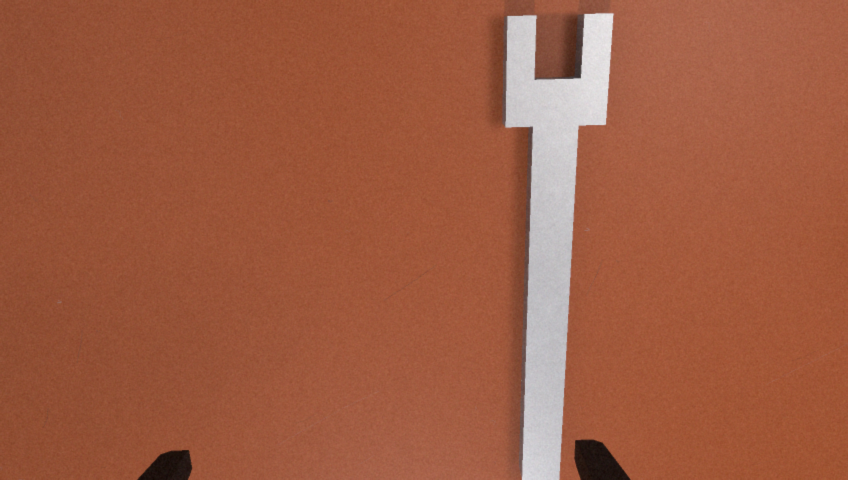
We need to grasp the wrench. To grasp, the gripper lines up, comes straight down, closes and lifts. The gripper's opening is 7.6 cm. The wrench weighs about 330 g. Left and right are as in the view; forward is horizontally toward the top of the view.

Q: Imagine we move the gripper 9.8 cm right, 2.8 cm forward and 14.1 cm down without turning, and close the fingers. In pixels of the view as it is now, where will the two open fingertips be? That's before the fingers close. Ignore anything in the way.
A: (551, 169) and (741, 164)

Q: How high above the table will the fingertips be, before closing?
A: 0.5 cm

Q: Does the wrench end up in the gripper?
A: No.

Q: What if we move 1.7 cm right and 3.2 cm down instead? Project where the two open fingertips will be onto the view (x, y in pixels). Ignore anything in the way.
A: (304, 373) and (610, 364)

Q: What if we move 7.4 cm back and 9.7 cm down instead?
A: (303, 453) and (500, 447)

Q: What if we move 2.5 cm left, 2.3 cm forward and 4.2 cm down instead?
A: (139, 272) and (443, 264)

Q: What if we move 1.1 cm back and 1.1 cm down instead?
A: (215, 468) and (558, 459)

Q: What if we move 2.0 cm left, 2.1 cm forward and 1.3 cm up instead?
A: (26, 405) and (480, 393)

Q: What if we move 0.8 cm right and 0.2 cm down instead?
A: (233, 452) and (613, 442)
